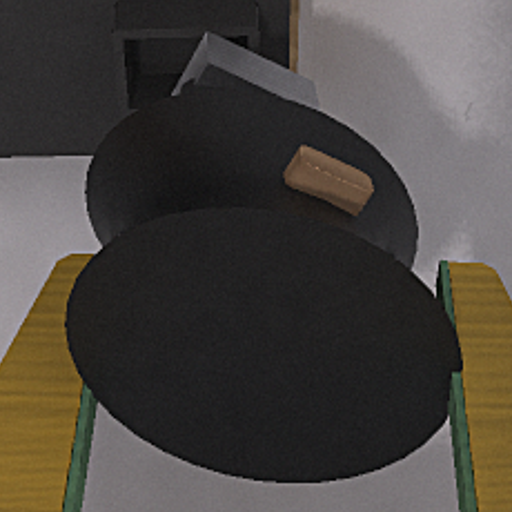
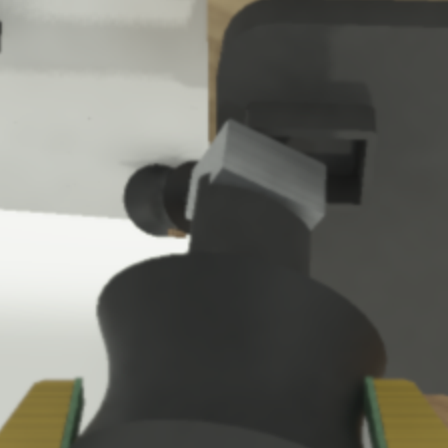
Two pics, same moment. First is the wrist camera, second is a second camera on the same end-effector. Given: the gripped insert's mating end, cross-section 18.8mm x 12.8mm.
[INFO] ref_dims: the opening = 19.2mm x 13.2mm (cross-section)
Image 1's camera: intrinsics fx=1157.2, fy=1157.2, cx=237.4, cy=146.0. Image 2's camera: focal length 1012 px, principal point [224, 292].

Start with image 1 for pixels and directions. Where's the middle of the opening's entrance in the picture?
[187, 73]

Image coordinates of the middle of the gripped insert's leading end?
[241, 87]

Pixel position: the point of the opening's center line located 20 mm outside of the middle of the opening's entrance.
[186, 150]

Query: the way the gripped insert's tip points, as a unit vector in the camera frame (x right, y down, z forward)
[-0.04, -0.47, 0.88]

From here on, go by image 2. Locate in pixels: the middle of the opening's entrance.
[308, 170]

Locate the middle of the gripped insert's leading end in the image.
[259, 164]

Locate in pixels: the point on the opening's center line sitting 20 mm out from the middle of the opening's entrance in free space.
[307, 237]

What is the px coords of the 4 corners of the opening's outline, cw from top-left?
[253, 135], [367, 139], [360, 204], [251, 200]

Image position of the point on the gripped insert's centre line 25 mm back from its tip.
[249, 269]

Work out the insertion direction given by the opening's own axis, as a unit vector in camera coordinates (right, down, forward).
[0.07, -0.62, 0.78]

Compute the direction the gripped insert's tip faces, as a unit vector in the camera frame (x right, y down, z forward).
[0.08, -0.74, 0.67]

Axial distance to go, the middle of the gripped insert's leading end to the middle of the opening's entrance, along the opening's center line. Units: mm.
2 mm

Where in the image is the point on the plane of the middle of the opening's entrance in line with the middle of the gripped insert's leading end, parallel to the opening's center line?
[259, 159]

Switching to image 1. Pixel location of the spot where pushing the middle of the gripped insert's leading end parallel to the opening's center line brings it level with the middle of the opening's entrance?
[241, 81]

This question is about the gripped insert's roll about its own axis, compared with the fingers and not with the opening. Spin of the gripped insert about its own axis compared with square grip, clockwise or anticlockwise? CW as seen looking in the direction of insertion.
clockwise

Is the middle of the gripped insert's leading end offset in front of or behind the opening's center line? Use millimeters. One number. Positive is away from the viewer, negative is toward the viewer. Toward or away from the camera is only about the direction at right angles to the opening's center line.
2

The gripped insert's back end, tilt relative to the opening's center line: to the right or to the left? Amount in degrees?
1° right

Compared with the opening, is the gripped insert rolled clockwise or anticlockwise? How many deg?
29° clockwise

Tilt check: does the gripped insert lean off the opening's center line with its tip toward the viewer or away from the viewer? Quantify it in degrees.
9° away

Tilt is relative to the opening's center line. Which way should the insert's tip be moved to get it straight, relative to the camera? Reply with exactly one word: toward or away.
toward

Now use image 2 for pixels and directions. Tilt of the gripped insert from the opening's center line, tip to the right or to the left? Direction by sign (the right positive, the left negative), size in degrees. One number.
1
